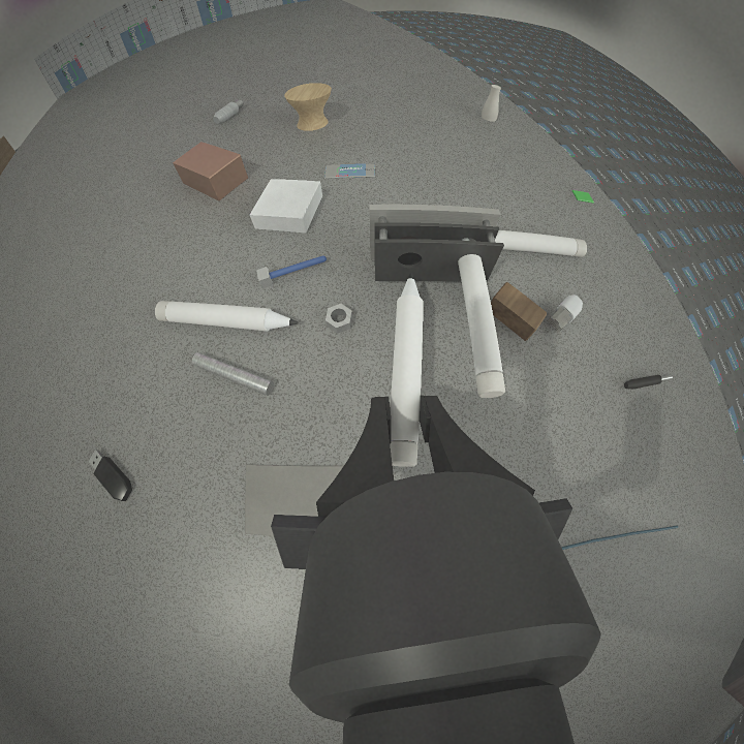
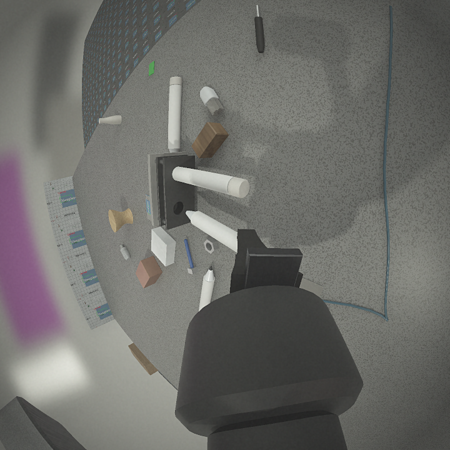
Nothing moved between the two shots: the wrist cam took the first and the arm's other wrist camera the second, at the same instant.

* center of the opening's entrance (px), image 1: (409, 260)
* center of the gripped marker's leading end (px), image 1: (411, 273)
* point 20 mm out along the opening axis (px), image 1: (412, 286)
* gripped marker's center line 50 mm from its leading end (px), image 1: (408, 346)
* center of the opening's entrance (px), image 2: (179, 208)
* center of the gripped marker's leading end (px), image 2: (184, 210)
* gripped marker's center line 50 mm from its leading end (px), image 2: (216, 229)
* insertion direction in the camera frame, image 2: [-0.73, -0.30, 0.62]
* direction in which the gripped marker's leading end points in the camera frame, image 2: [-0.71, -0.40, 0.58]
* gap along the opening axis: 11 mm
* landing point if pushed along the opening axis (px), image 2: (178, 208)
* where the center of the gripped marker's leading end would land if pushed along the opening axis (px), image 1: (409, 260)
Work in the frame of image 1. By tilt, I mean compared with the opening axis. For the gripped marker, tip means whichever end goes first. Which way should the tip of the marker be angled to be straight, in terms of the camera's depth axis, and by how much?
Toward the camera, 2°
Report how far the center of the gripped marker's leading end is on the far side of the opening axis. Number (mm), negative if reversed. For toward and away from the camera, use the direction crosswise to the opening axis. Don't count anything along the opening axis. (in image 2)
0
